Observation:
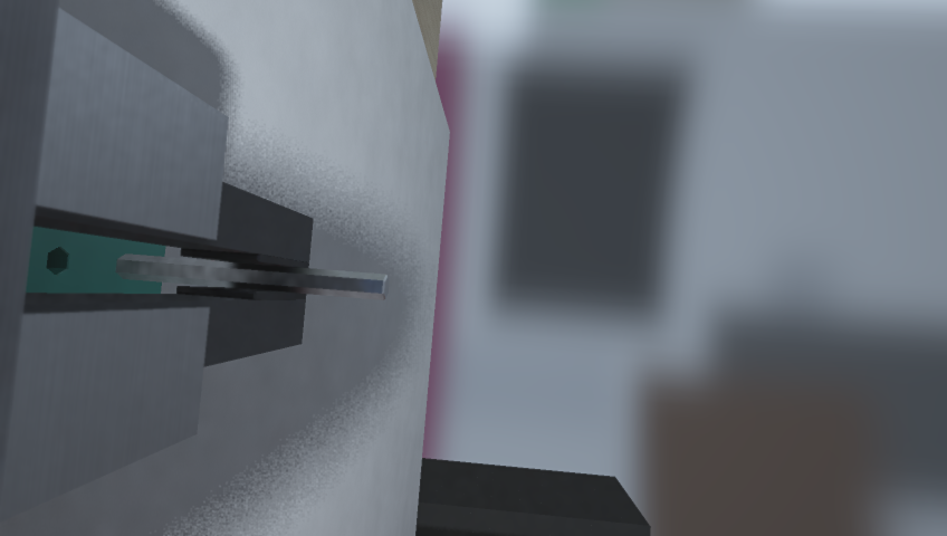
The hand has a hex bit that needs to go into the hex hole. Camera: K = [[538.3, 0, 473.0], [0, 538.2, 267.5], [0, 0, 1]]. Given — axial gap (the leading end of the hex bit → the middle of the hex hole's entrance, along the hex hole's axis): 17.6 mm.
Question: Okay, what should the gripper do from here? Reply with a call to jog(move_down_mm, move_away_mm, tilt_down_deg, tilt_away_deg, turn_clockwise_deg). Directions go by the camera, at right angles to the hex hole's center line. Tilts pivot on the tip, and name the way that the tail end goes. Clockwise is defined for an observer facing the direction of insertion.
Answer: jog(0.0, -0.1, 0, 0, 0)
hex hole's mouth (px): x=58, y=261
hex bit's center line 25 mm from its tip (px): x=215, y=273
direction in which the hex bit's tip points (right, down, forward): [-1.00, -0.08, 0.06]
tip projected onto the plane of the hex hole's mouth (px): x=58, y=261
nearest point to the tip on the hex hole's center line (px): x=122, y=266
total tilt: 0°
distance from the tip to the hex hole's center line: 0.1 mm
